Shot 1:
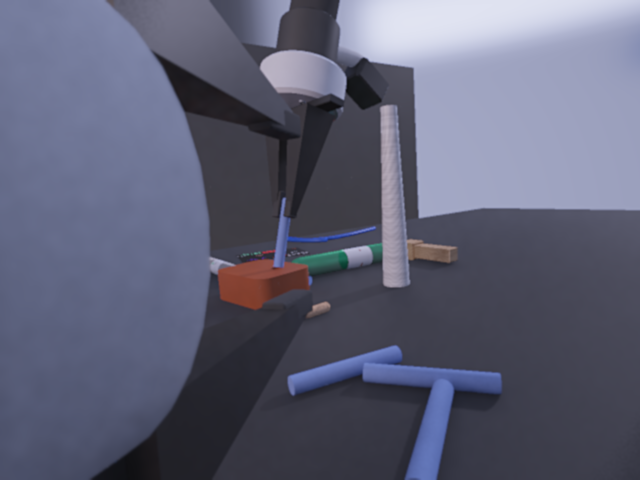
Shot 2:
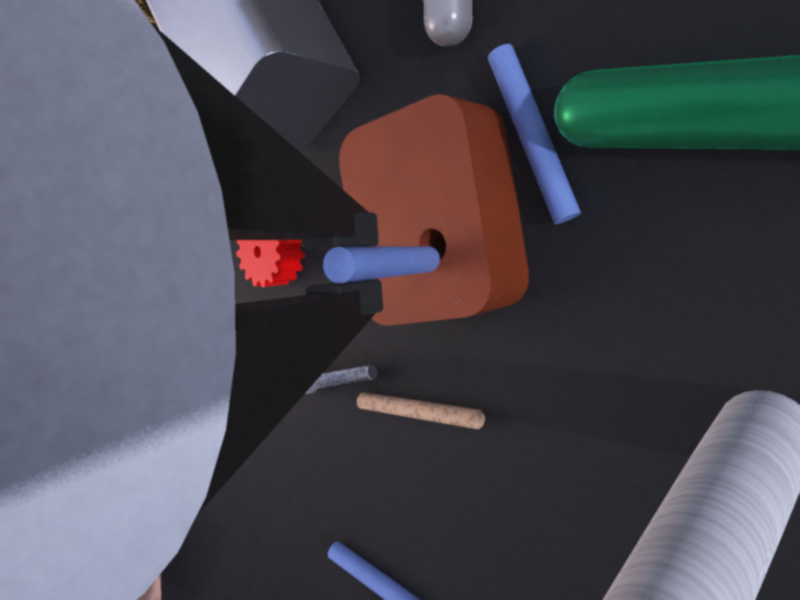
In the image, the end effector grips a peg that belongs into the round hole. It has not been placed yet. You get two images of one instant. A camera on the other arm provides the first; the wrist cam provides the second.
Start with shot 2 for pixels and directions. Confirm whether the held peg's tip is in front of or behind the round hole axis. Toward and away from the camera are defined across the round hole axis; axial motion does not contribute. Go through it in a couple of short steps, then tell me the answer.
Shot 2: tip at (427, 259), round hole at (431, 245)
Shot 1: tip at (278, 267), round hole at (277, 267)
Let g be the gap along the axis, d the offset away from shot 2's camera, and s the offset downward in shot 2
s ≈ 4.0 mm
In shot 2 it looks 1.7 mm out along the axis: 0.6 g + 0.8 d - 0.02 s = 1.7
In shot 1 it looks 0.4 mm out along the axis: 0.98 g - 0.11 d - 0.17 s = 0.4
Solving: g = 1.2 mm, d = 1.3 mm
=> Behind
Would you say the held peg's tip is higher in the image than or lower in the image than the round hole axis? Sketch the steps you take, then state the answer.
Tip at (427, 259), round hole at (431, 245)
Gap along the axis ≈ 1.3 mm
Pushed straight in, it lands at (429, 259)
Its miss has a component of 13.1 px toward the bottom of the picture
Scale that way ≈ 3.28 px/mm
Offset = 13.1 / 3.28 = 4.0 mm
=> Lower
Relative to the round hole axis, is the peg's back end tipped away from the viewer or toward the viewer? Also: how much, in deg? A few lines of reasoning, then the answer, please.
Tip at (427, 259)
50 mm back along its center line: (349, 264)
If it were straight, that would be at (301, 273)
The difference has a component of 41.8 px toward the viewer
At about 2.95 px/mm, that's 41.8 / 2.95 = 14.2 mm
Its back end leans asin(14.2 / 50) = 16° that way, so its tip points away from the viewer
=> Toward, 16°
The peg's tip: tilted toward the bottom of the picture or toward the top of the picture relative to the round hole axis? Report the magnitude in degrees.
Down, 1°
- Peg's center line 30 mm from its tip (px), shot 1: (283, 229)
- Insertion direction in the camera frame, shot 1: [0.07, 0.99, 0.15]
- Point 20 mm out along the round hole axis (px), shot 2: (388, 249)
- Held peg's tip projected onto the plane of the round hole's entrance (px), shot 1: (278, 268)
